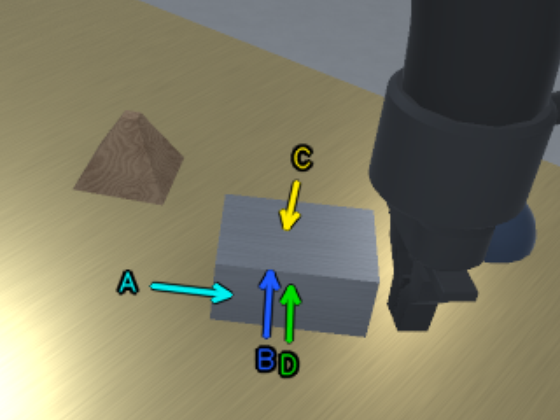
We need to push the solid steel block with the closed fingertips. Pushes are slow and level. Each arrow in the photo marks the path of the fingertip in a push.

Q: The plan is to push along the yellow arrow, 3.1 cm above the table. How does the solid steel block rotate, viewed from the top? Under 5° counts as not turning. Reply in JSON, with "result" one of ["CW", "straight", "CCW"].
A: {"result": "CCW"}
